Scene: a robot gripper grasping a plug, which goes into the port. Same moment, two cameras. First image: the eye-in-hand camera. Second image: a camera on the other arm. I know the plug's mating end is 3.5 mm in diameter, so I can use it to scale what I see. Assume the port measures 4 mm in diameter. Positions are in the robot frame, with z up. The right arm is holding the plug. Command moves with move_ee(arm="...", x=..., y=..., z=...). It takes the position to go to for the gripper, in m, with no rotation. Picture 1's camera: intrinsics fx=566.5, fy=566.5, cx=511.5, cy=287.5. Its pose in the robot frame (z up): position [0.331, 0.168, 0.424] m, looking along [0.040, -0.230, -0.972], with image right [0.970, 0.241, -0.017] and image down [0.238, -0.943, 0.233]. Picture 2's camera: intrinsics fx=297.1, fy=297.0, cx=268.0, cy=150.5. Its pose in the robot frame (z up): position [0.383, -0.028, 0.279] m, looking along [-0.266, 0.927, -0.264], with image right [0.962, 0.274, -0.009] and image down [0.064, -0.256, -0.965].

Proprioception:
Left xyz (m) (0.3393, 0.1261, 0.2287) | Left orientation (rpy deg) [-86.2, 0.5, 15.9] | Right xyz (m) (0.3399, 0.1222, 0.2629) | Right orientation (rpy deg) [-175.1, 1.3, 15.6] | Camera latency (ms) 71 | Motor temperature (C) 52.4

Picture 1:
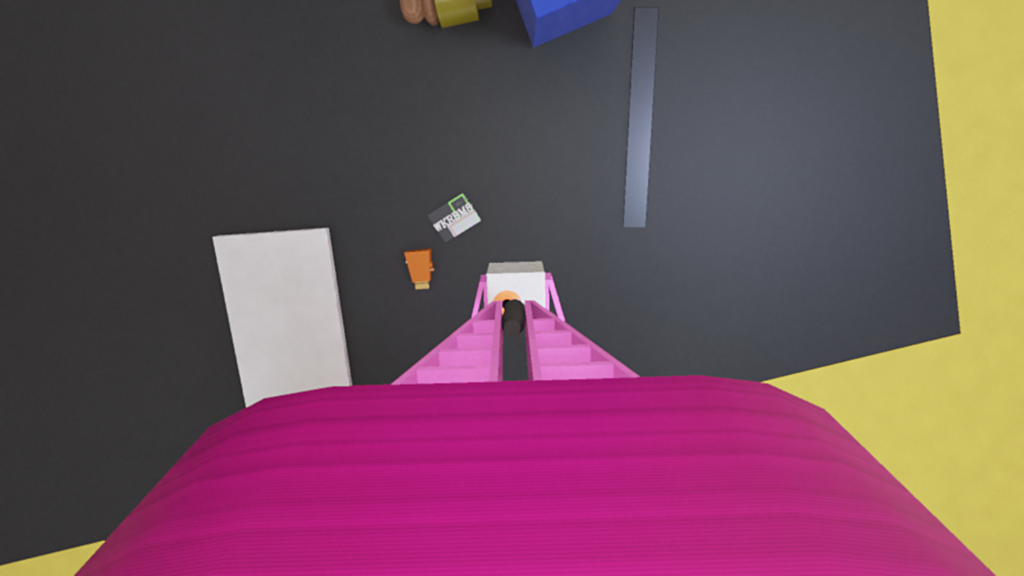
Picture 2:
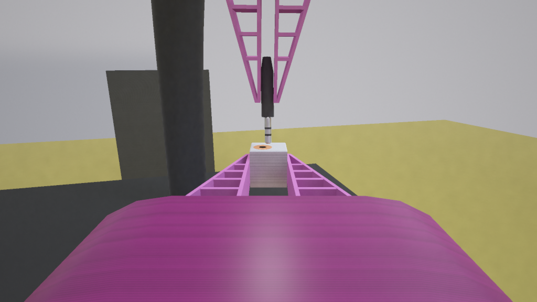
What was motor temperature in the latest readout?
52.4 C
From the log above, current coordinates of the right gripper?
(0.3399, 0.1222, 0.2629)
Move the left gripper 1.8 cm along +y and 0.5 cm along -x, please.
move_ee(arm="left", x=0.3343, y=0.1441, z=0.2287)
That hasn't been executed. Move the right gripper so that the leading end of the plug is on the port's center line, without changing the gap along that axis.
move_ee(arm="right", x=0.3373, y=0.1204, z=0.2629)
